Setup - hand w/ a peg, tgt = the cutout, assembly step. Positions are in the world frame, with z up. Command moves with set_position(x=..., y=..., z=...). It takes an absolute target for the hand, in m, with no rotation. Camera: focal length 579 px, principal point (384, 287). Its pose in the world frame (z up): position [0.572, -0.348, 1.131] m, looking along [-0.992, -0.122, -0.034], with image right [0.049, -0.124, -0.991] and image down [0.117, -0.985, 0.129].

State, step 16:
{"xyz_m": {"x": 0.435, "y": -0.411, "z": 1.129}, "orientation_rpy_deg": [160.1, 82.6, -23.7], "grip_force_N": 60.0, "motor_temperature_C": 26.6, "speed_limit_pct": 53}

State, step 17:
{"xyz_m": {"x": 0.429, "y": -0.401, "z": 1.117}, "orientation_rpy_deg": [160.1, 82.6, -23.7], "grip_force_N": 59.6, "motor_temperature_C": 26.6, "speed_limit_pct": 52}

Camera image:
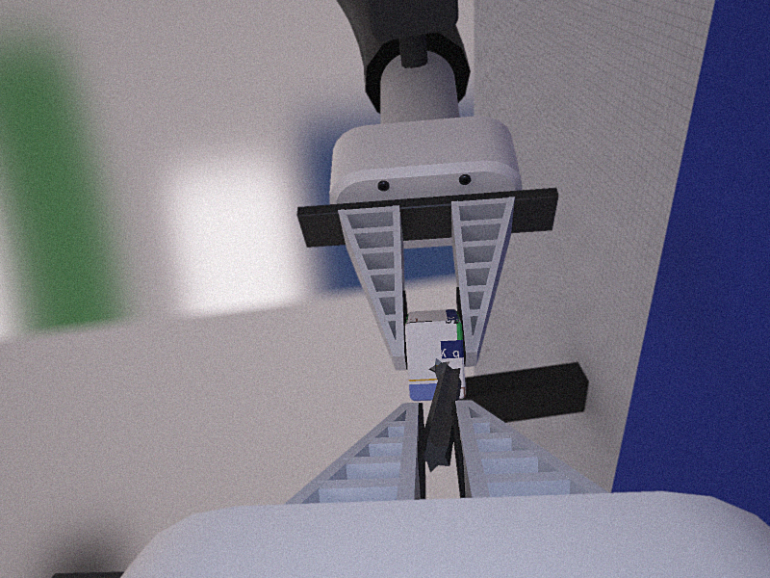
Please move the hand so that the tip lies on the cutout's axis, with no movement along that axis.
set_position(x=0.429, y=-0.402, z=1.120)

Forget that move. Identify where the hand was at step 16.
{"x": 0.435, "y": -0.411, "z": 1.129}

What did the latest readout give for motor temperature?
26.6 C
